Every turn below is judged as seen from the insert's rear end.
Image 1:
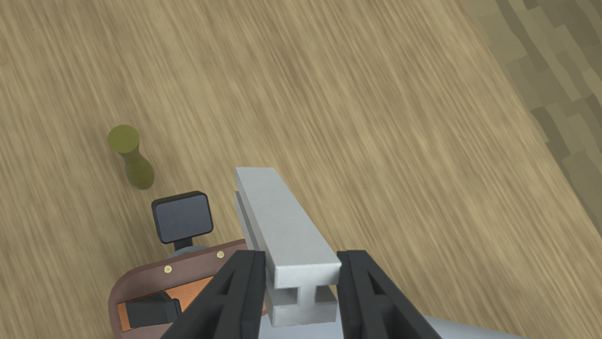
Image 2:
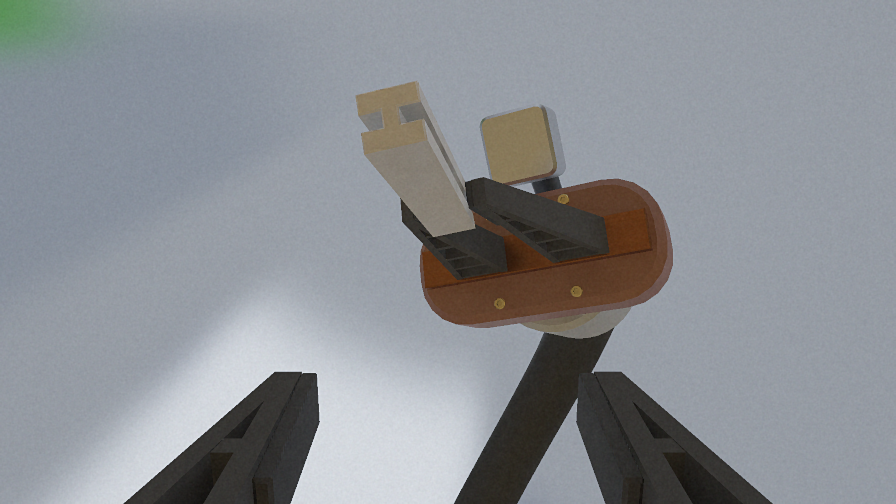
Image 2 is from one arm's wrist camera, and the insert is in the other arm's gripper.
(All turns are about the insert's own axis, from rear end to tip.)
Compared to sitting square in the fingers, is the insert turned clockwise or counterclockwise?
clockwise
